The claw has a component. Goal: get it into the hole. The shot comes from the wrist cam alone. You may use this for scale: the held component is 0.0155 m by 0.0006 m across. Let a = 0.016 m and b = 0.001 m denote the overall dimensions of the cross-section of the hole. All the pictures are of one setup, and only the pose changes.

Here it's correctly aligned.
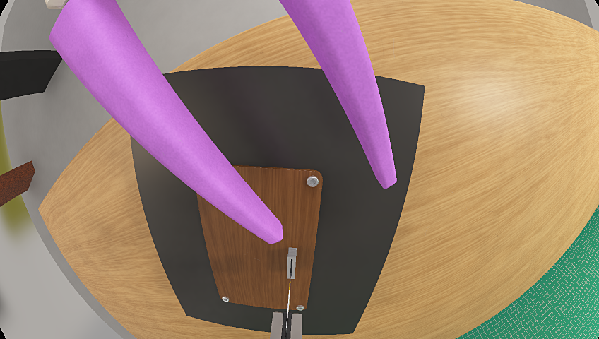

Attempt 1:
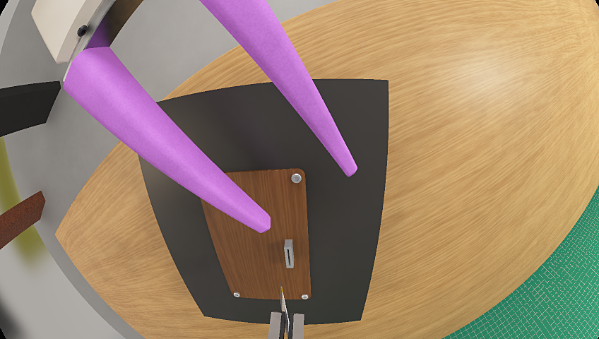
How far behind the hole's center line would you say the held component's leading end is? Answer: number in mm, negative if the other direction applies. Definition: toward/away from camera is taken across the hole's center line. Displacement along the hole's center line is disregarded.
1
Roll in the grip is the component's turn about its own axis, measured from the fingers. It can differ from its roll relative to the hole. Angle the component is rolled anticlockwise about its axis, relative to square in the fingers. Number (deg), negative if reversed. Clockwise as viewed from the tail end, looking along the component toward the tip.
1
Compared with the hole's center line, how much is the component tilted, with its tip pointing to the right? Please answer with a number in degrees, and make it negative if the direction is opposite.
-10
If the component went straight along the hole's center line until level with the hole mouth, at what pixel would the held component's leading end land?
[284, 258]

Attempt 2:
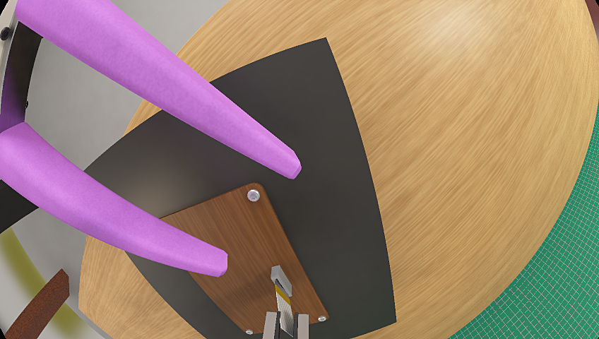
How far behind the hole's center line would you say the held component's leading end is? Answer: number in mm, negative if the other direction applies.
0
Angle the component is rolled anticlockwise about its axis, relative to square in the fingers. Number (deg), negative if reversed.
31
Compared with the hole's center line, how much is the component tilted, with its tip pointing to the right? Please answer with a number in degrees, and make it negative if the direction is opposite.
-7
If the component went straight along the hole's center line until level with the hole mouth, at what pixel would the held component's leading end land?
[281, 287]

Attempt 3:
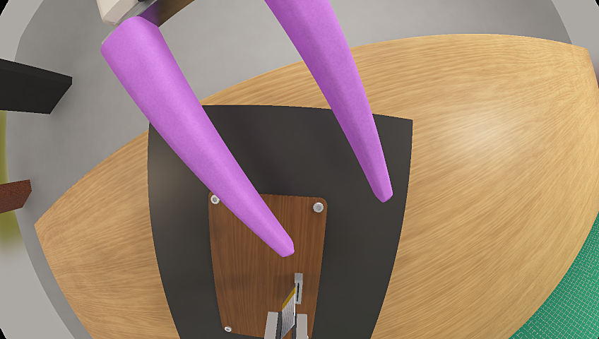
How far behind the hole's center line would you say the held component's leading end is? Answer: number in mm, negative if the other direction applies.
-7
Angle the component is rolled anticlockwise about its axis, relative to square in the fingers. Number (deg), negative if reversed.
-25
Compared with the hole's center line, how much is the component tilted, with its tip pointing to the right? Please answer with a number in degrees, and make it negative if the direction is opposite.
0
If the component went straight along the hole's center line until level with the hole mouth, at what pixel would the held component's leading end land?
[289, 283]

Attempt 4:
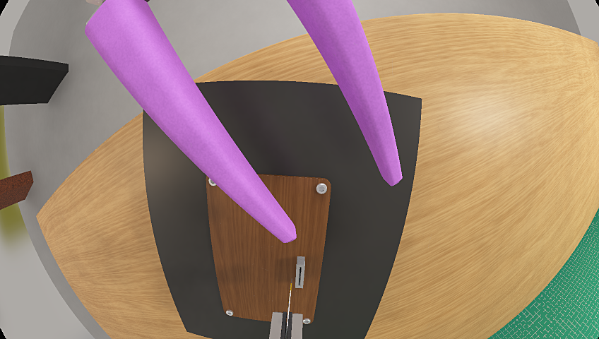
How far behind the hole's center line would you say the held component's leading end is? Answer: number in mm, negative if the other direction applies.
0
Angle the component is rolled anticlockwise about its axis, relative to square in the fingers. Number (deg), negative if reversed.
-3
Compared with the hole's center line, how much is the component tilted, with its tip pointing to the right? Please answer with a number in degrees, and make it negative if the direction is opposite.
1
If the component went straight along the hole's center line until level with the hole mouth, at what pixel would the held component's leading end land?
[291, 276]

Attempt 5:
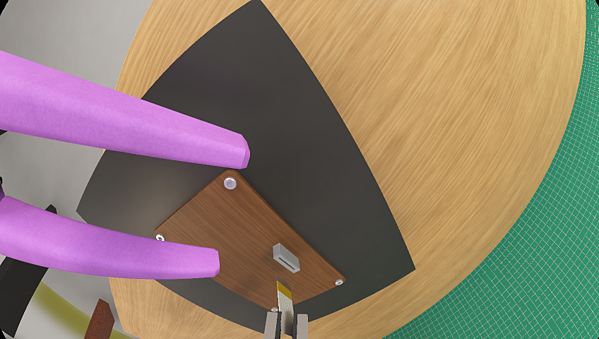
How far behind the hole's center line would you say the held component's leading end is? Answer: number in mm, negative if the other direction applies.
4
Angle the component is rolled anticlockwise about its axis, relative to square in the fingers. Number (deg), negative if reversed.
29
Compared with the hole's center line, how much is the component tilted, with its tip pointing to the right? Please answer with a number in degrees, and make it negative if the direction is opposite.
0
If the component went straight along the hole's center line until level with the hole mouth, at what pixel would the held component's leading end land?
[282, 269]

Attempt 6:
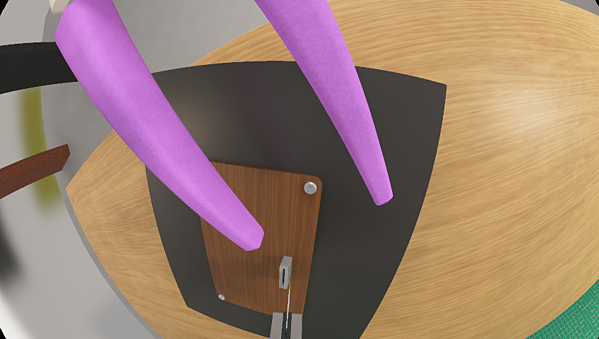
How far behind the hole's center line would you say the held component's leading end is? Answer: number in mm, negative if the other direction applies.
0
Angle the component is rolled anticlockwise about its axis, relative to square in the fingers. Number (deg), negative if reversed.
0
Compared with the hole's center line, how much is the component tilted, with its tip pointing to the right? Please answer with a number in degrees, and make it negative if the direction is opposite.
-10
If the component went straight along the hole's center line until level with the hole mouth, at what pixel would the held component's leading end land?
[291, 281]

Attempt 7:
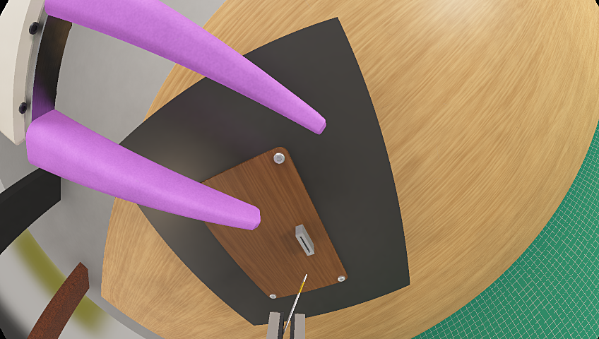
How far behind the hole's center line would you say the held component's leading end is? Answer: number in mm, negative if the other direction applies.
-2
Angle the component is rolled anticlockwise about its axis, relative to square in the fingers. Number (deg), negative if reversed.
-3
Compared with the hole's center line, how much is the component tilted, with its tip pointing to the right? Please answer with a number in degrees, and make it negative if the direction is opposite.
21
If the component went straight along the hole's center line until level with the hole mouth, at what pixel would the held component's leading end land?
[303, 242]
